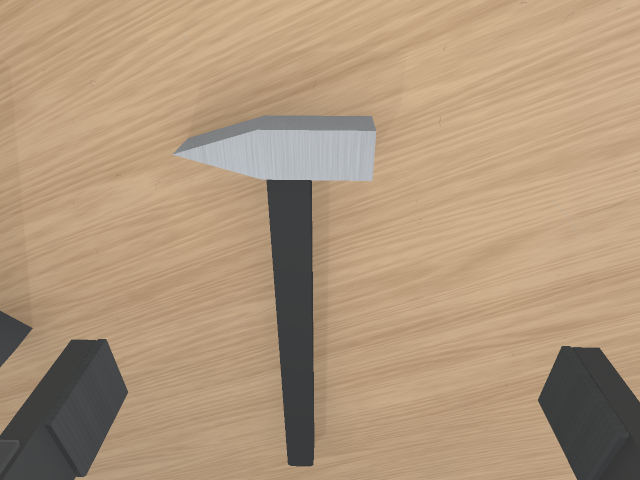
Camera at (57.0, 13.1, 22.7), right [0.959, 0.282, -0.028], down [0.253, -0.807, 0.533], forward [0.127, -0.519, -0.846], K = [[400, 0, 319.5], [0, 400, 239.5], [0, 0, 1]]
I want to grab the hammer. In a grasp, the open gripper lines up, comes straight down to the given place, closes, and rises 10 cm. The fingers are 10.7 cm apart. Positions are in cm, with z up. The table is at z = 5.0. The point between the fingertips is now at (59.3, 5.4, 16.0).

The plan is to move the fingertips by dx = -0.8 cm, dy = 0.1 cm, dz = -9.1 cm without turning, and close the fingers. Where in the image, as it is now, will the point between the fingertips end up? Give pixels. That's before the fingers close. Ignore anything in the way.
(313, 197)

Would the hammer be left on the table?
Yes.
